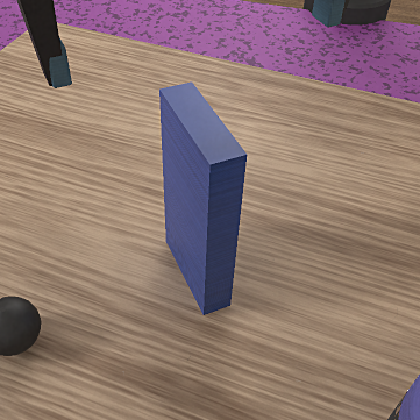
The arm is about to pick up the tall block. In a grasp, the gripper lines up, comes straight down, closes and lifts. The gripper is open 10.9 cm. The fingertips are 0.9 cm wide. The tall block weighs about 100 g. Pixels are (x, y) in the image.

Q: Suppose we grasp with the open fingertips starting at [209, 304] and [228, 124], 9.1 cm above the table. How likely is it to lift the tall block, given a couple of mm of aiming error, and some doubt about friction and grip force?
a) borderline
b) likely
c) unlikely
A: c
